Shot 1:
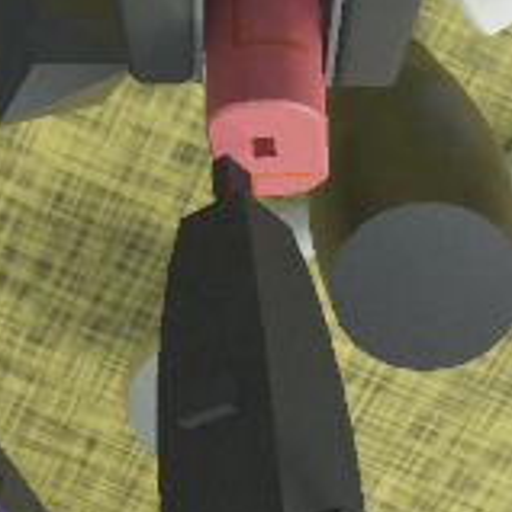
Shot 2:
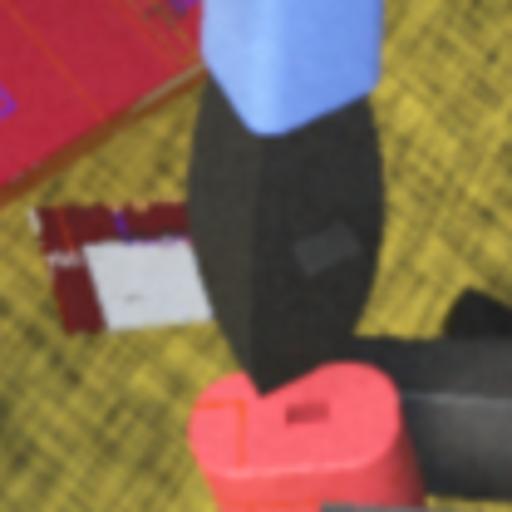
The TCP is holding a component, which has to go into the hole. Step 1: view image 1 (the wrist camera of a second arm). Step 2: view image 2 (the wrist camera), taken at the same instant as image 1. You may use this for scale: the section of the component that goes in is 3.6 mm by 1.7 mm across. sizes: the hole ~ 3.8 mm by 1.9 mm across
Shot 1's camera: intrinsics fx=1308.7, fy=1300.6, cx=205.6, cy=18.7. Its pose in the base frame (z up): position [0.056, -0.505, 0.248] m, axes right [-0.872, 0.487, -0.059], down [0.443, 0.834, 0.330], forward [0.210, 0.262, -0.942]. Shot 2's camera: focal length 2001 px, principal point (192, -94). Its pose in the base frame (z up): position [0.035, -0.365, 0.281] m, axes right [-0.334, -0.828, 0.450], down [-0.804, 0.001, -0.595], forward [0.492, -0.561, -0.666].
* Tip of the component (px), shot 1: (230, 166)
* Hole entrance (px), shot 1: (263, 147)
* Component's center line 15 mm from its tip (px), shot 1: (246, 324)
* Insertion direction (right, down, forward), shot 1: [0.00, -0.85, 0.52]
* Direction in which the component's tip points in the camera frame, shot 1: [-0.07, -0.72, 0.69]
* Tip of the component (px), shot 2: (278, 380)
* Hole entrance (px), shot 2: (307, 412)
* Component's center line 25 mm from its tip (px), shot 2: (284, 233)
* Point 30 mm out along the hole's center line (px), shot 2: (234, 205)
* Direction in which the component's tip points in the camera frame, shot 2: [0.02, 0.62, 0.78]
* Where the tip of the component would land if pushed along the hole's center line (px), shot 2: (279, 383)
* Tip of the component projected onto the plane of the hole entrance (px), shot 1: (230, 161)
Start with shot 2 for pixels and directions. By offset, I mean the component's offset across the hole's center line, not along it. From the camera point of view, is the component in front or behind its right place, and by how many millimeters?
Behind, 4 mm
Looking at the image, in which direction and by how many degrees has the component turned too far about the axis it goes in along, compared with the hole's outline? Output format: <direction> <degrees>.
counterclockwise 28
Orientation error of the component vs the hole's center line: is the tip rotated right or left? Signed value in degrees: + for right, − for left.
-10
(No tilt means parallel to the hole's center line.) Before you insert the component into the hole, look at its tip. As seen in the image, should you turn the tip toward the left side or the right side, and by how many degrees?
The right side, 10 degrees
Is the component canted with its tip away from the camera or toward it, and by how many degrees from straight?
Tip away from the camera, 9°
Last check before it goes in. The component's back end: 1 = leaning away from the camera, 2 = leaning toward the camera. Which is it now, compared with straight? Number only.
2
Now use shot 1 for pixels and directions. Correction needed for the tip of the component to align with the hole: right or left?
Right
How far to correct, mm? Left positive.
-3 mm
